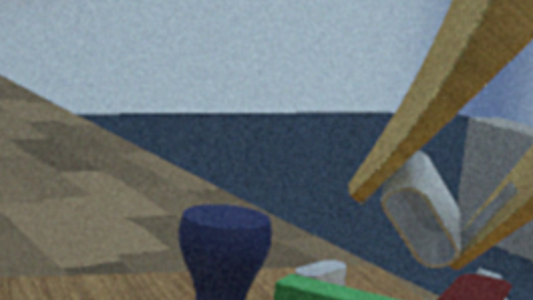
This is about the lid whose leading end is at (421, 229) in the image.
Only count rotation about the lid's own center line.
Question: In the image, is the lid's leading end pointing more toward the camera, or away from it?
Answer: Toward

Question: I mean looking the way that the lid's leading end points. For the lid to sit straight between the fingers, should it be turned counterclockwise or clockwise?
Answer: Clockwise

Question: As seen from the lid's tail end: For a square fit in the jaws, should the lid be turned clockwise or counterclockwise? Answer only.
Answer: Clockwise

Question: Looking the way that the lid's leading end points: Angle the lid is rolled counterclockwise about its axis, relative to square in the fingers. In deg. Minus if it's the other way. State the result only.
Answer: 21
